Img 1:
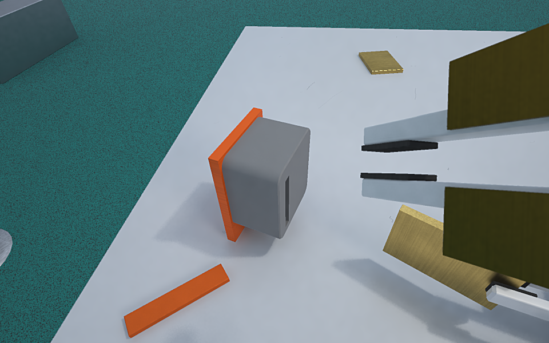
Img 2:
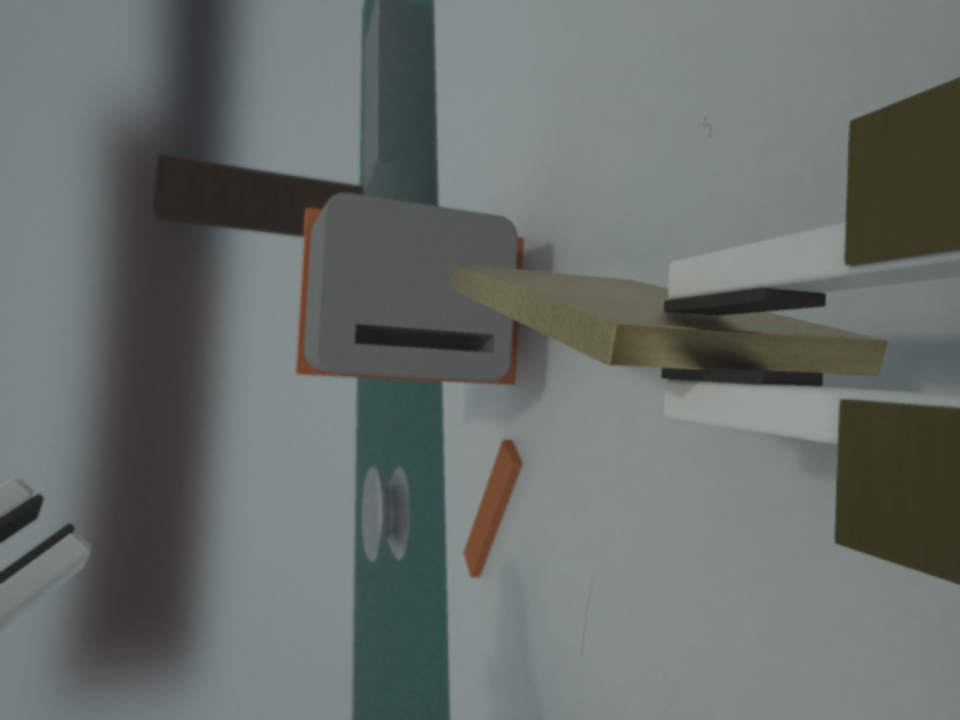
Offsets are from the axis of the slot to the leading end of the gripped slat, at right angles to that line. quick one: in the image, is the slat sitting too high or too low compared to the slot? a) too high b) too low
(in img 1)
a
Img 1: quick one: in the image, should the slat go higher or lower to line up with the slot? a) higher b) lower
b
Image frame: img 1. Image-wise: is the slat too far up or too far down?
Too far up
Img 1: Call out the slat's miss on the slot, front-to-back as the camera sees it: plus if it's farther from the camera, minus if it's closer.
+16.4 mm
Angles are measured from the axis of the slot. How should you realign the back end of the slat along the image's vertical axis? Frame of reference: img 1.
Tilt it up
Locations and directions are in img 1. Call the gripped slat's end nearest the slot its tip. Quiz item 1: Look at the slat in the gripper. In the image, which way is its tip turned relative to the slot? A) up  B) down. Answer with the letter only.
A
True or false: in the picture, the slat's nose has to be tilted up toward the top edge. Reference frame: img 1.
False
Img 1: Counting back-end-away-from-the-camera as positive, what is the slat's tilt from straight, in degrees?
-8 degrees
